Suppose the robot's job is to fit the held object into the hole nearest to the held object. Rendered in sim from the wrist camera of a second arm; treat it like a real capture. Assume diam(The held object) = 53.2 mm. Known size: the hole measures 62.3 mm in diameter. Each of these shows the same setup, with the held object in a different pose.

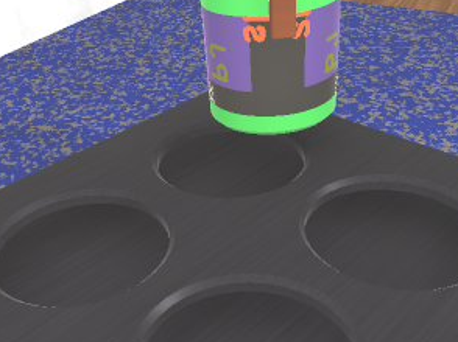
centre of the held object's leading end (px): (272,108)
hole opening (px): (230,153)

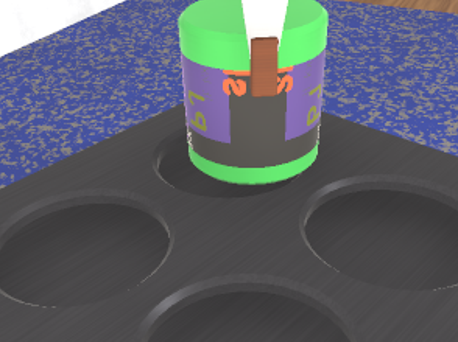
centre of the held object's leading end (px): (252,152)
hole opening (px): (230,153)

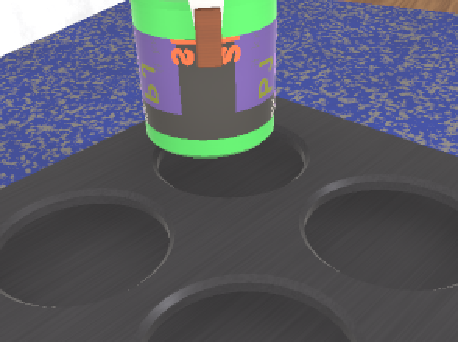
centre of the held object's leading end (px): (210,129)
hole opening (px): (230,153)

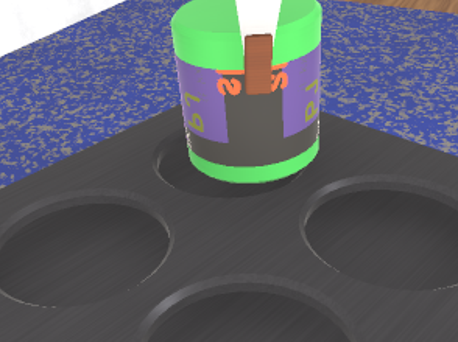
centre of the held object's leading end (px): (253,151)
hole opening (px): (230,153)

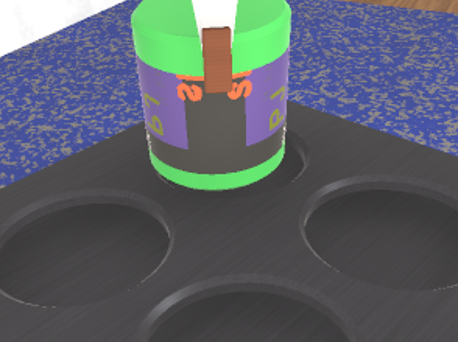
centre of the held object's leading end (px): (217,153)
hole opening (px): (230,153)

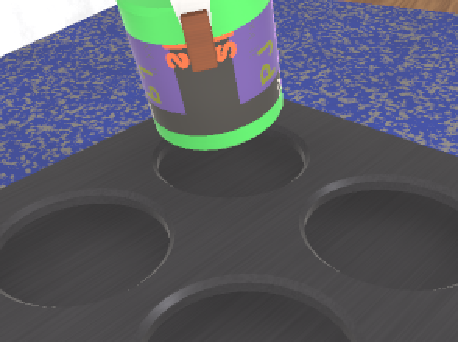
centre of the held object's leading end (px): (218,111)
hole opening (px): (230,153)

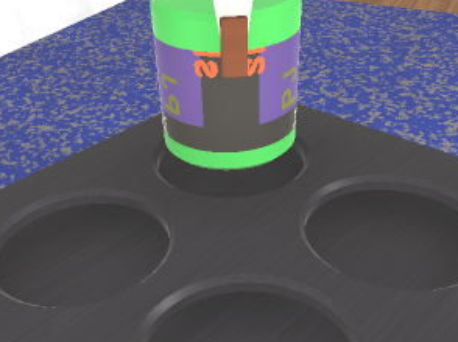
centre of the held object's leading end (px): (229,138)
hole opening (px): (230,153)

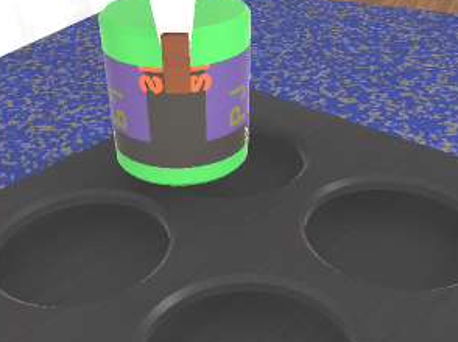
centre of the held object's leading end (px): (182,154)
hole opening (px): (230,153)
